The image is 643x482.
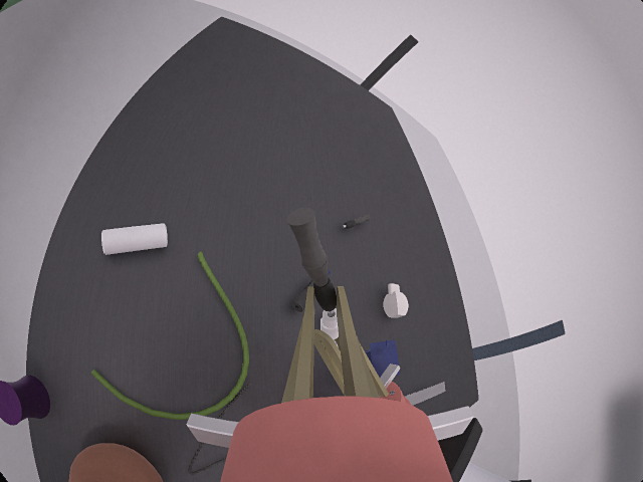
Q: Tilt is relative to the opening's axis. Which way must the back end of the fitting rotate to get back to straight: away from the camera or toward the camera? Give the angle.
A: Away from the camera, 7°
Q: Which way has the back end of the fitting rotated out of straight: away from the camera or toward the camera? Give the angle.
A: Toward the camera, 7°
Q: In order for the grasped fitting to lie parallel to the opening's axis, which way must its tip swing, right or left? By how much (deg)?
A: 11 degrees left
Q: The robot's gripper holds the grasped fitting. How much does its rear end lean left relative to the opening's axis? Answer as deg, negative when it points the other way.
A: 11
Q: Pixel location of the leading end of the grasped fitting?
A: [331, 311]
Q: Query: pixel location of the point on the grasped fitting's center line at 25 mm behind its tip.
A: [324, 289]
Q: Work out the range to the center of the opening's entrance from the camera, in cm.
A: 17.6 cm
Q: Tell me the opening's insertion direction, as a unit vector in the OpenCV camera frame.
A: [-0.01, 0.81, 0.58]
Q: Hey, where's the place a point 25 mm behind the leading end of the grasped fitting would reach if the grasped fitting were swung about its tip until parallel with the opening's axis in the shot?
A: [332, 286]
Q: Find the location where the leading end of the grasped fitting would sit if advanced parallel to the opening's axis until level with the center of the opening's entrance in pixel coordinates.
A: [330, 313]
